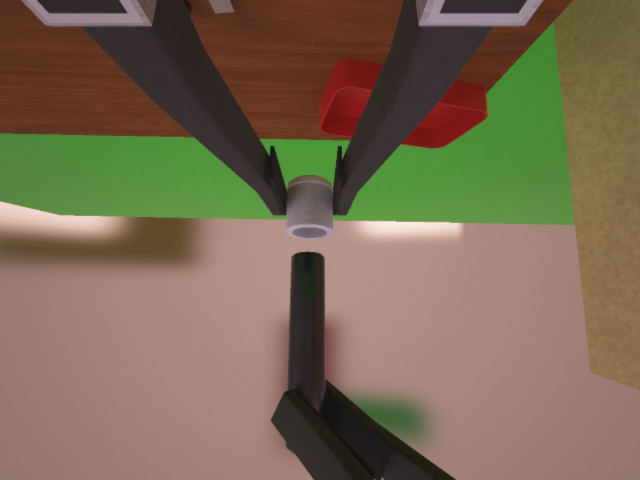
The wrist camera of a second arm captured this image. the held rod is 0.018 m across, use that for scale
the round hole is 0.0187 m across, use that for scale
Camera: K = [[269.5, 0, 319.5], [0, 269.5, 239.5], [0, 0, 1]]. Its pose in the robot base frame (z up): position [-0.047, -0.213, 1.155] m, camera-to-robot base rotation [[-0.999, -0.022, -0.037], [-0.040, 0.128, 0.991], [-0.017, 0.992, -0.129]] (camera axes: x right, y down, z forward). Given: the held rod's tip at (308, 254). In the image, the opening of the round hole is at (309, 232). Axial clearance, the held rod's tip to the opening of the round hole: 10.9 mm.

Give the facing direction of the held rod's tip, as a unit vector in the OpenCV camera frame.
[0.00, -0.96, 0.28]
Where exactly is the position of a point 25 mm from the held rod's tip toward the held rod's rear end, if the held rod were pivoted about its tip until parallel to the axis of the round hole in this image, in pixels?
(307, 302)
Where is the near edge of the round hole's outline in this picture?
(309, 227)
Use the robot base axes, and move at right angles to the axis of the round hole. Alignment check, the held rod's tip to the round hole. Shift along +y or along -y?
-y
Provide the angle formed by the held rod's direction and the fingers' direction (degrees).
59
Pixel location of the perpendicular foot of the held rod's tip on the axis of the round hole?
(309, 252)
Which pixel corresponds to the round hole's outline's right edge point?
(327, 233)
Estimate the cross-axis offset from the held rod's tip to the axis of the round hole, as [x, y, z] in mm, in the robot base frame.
[-0.7, -4.8, -0.8]
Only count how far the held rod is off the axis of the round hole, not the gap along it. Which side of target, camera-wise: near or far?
Far.
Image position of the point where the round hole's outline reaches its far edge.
(309, 237)
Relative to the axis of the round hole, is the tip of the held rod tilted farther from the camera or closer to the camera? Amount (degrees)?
0°
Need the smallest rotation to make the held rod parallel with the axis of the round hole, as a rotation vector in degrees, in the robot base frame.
[0, 0, 0]
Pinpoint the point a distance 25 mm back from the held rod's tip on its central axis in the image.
(307, 302)
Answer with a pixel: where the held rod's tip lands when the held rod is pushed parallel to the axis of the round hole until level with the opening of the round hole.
(308, 235)
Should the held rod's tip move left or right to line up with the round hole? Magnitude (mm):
0.7 mm right
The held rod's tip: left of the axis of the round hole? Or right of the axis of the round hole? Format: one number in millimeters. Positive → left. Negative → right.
0.7
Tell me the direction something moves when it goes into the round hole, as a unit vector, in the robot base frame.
[0.01, 0.15, -0.99]
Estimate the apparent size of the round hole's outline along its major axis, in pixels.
35
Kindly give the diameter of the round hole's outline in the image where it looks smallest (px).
11
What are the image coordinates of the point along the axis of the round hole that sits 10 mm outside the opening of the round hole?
(309, 251)
